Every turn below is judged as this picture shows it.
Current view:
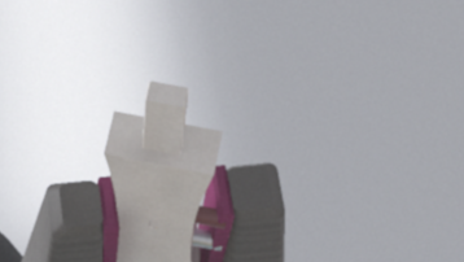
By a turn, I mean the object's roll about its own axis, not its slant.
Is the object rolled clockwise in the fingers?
Yes
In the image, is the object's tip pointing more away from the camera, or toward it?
Toward
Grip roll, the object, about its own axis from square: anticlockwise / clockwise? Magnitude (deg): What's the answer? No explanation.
19° clockwise
